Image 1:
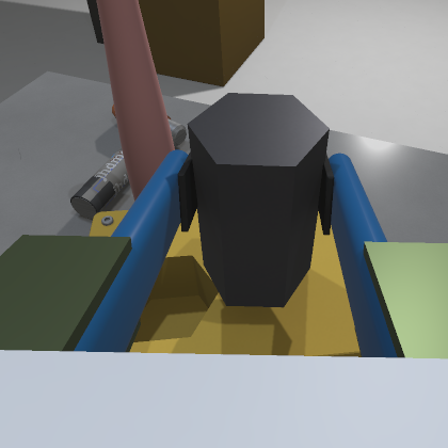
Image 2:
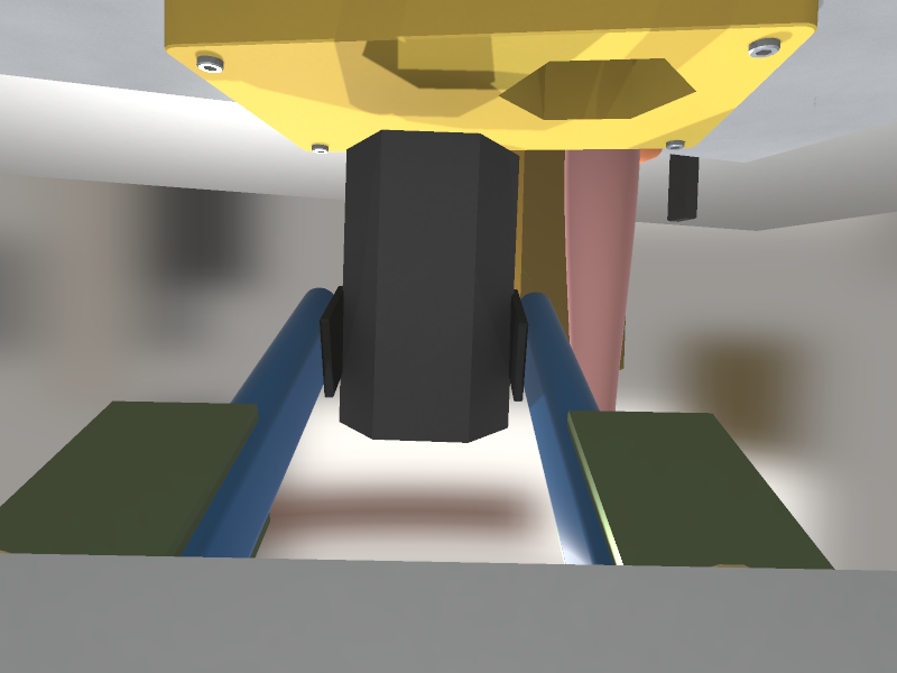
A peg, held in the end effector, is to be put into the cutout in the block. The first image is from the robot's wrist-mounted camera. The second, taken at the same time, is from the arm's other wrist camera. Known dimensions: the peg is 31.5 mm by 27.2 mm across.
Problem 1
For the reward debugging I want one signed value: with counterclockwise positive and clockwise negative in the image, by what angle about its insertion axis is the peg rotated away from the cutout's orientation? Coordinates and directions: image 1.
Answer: -7°
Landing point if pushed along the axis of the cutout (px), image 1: [257, 286]
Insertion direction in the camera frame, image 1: [-0.02, 0.74, 0.67]
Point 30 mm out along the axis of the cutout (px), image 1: [146, 228]
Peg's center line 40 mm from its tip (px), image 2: [425, 371]
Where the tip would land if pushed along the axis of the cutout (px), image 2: [434, 97]
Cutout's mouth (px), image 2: [595, 93]
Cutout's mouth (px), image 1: [163, 295]
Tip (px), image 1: [256, 266]
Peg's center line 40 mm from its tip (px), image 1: [258, 160]
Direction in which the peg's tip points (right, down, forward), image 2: [0.04, -1.00, -0.05]
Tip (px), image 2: [433, 152]
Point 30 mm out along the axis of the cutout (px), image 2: [589, 266]
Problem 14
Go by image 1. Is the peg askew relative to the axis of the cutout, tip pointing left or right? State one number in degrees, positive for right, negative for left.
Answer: -1
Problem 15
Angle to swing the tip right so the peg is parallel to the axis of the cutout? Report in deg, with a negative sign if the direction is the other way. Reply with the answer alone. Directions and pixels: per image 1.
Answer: 1
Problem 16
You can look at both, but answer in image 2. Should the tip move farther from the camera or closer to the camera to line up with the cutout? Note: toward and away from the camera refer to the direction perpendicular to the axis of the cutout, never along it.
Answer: Closer
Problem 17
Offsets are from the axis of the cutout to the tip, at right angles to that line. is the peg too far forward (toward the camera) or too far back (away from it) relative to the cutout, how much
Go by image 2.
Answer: too far back, 1.3 mm
